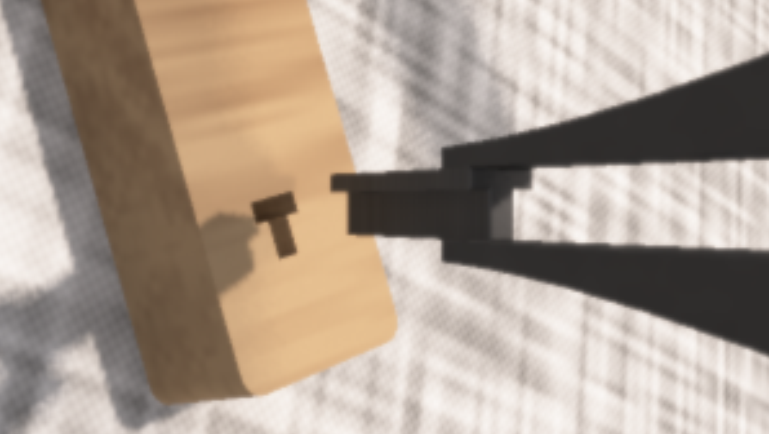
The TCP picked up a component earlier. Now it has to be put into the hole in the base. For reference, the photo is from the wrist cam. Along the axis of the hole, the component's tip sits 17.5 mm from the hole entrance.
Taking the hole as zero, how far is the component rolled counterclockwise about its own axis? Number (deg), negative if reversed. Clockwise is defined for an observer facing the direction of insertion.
-13

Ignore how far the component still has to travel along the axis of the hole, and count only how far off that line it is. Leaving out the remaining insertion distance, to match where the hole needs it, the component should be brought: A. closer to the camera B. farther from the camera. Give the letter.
B

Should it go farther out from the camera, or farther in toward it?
Farther out from the camera, 1.8 mm.

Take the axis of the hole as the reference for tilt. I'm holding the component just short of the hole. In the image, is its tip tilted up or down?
Up

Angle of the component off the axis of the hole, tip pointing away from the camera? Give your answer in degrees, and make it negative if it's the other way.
21

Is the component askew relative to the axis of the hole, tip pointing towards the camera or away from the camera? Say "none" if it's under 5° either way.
away

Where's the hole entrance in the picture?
[280, 226]

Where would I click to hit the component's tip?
[357, 204]

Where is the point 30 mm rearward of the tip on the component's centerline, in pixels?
[483, 204]

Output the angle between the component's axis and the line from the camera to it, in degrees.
29°

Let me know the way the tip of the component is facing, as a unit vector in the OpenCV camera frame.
[-0.31, 0.00, 0.95]

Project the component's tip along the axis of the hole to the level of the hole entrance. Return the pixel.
[271, 226]

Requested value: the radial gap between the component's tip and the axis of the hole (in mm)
1.9 mm
